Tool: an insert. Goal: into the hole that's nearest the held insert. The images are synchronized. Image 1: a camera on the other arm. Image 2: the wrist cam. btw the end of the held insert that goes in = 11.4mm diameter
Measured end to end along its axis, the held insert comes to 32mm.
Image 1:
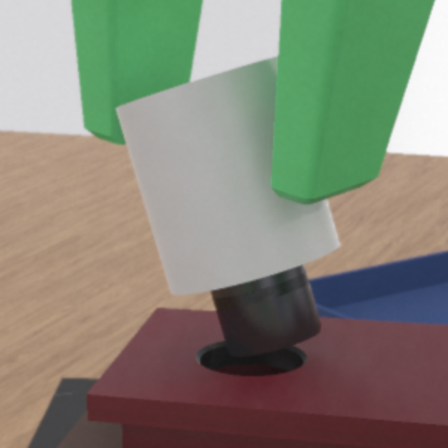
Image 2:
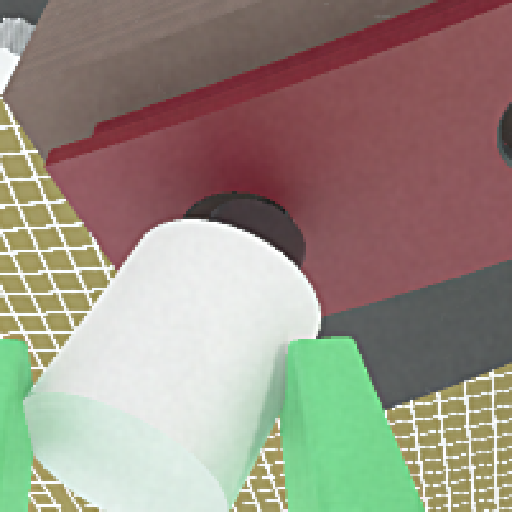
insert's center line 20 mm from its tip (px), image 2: [179, 371]
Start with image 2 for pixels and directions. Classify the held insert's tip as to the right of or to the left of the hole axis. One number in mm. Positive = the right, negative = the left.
2.2
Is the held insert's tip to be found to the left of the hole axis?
no
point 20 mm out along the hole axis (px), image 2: [222, 374]
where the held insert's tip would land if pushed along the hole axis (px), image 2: [259, 225]
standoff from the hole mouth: 1.9 mm
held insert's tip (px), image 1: [275, 342]
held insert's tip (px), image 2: [258, 237]
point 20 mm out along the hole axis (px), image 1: [251, 194]
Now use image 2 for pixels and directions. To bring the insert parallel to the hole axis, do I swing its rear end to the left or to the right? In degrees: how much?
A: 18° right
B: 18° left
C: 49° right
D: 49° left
A
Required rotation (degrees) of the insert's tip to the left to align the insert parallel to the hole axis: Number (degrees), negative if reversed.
18
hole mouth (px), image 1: [250, 356]
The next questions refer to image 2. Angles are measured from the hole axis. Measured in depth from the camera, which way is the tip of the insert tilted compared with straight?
Toward the camera
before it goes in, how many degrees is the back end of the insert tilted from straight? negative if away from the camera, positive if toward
-3°
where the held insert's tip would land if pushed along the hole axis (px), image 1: [275, 356]
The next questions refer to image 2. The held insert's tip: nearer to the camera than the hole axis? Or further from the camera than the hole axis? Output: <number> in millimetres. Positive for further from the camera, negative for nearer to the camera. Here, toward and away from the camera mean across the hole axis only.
-1.8
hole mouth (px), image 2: [238, 236]
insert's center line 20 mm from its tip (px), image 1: [228, 181]
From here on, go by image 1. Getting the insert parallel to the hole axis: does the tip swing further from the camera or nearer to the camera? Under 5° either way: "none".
further
